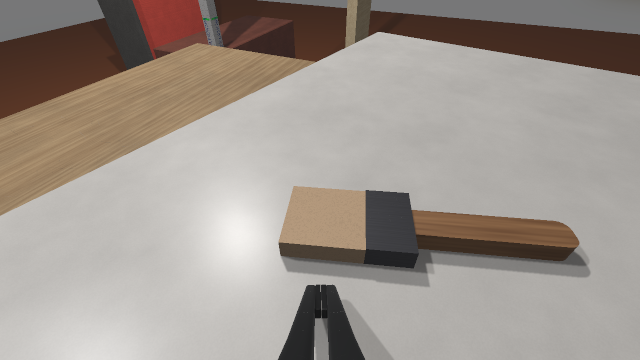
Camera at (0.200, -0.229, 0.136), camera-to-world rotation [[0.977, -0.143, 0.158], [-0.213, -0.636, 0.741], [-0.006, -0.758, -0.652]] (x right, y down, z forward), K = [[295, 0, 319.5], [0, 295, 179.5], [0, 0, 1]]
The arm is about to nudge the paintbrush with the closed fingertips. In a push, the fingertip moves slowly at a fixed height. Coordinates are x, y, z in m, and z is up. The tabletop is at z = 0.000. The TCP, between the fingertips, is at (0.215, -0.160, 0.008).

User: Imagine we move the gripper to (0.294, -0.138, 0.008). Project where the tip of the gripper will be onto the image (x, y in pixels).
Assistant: (449, 226)

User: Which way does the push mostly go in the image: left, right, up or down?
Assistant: right

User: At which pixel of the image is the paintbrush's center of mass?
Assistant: (399, 227)

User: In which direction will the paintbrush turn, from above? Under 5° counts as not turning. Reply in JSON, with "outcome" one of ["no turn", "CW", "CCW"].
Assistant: {"outcome": "CCW"}
